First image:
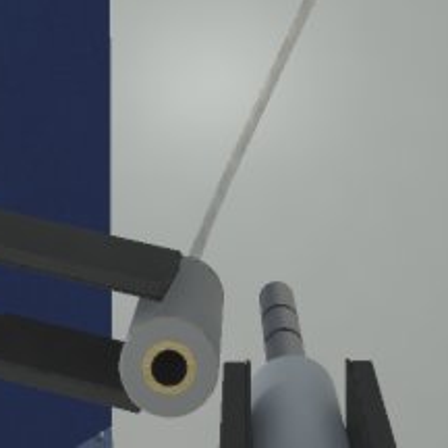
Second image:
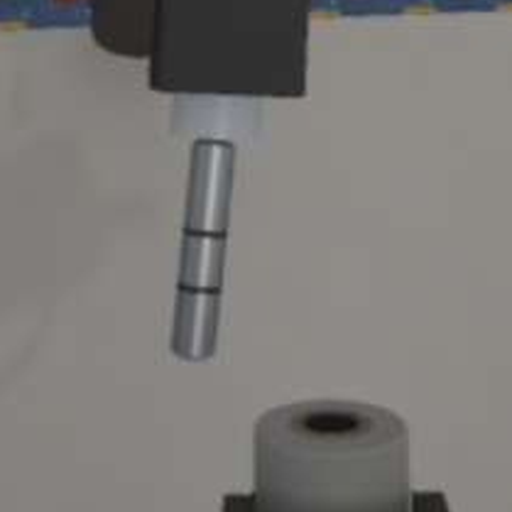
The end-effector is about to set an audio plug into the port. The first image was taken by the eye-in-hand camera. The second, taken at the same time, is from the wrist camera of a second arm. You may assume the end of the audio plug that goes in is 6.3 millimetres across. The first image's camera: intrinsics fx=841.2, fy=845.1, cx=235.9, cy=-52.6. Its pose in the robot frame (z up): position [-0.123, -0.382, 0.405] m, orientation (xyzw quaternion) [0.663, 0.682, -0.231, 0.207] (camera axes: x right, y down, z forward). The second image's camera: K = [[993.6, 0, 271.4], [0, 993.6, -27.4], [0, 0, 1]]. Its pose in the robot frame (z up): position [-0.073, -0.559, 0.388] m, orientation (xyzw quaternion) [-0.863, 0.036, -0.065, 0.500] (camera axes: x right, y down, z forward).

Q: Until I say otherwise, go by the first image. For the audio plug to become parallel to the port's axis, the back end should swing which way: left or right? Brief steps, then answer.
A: Tip at (276, 295)
30 mm back along its center line: (291, 397)
If it were straight, that would be at (283, 374)
The difference has a component of 9.9 px right
At about 6.79 px/mm, that's 9.9 / 6.79 = 1.5 mm
Its back end leans asin(1.5 / 30) = 3° that way, so its tip points left
So: Left
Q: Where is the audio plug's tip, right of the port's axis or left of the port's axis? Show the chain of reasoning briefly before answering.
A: Tip at (276, 295), port at (169, 367)
Gap along the axis ≈ 3.3 mm
Pushed straight in, it lands at (275, 288)
Its miss has a component of 100.9 px right
Scale that way ≈ 5.35 px/mm
Offset = 100.9 / 5.35 = 18.9 mm
So: Right
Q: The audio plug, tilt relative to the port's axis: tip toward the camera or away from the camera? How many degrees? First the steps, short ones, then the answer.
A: If it were straight, the audio plug would be seen about 21° from end-on
It's seen about 28° from end-on
Its back end leans 28 - 21 = 7° away from the camera, so its tip points toward the camera
So: 7° toward
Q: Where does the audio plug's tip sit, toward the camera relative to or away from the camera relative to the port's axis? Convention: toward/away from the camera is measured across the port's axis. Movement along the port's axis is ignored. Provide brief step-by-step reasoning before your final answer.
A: The first image: tip at (276, 295), port at (169, 367)
The second image: tip at (192, 357), port at (330, 424)
Let g be the gap along the axis, d the offset away from the first image's camera, and s the offset to the right in the first image
s ≈ 18.9 mm
In the first image it looks -15.0 mm out along the axis: 0.43 g + 0.9 d - 0.11 s = -15.0
In the second image it looks 8.2 mm out along the axis: 0.95 g + 0.06 d + 0.32 s = 8.2
Solving: g = 3.3 mm, d = -15.9 mm
So: Toward
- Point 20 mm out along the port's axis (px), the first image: (158, 426)
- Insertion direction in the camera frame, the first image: [0.01, 0.02, 1.00]
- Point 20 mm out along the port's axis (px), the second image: (327, 255)
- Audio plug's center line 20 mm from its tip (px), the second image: (207, 210)
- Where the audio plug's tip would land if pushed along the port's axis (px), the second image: (192, 382)
